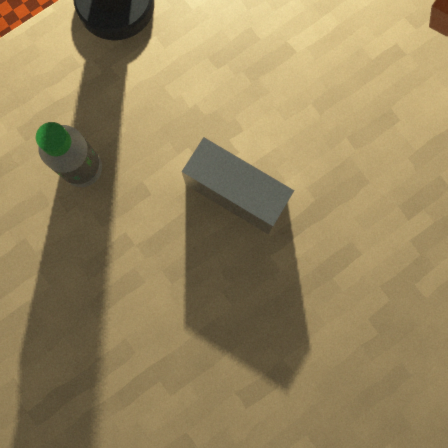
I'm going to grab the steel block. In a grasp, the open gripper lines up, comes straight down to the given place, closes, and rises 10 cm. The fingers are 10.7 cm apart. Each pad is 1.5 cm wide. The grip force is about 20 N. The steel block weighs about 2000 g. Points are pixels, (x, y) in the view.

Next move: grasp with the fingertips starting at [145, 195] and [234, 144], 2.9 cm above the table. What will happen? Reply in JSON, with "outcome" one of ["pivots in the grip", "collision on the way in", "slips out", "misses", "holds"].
{"outcome": "slips out"}
